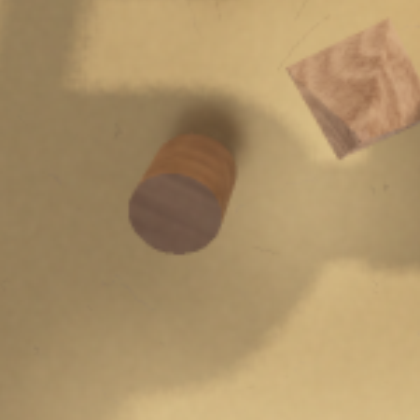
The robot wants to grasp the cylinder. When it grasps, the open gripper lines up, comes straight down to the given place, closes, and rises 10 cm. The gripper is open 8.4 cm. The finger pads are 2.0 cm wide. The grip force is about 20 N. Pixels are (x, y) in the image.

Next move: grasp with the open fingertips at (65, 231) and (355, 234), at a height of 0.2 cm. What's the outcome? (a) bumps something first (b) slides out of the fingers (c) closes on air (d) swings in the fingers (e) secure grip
b
